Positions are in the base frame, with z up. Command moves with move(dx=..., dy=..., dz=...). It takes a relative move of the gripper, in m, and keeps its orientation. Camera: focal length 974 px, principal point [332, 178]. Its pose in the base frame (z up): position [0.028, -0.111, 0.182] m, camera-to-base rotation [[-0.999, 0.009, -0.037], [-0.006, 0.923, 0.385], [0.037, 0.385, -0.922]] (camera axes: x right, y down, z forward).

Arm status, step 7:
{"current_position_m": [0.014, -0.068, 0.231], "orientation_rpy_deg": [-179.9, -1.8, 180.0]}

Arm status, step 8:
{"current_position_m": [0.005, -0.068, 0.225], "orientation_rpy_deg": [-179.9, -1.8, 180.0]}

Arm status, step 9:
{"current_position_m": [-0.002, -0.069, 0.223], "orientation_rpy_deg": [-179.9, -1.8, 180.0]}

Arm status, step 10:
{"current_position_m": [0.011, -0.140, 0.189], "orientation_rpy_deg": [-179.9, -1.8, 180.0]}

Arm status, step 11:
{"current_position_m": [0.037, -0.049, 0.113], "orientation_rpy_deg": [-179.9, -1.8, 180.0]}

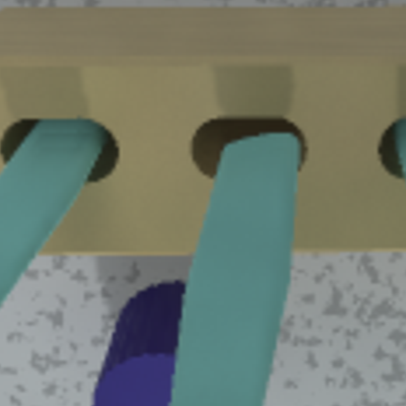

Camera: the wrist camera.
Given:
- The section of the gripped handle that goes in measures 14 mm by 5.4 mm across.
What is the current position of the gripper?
[0.037, -0.049, 0.113]

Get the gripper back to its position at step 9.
move(dx=-0.039, dy=-0.020, dz=0.110)
